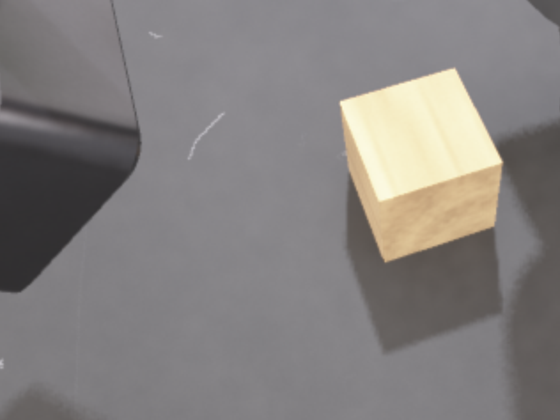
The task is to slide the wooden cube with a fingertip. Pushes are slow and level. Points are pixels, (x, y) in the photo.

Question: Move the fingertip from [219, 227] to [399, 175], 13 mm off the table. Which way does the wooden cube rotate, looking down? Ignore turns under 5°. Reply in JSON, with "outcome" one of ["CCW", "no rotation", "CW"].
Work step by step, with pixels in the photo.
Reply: In the photo, it goes mostly right.
The center of mass is at [419, 165].
The push's line passes through the center of mass.
Pushing right, through the center of mass, slides it with almost no turn.
Answer: {"outcome": "no rotation"}
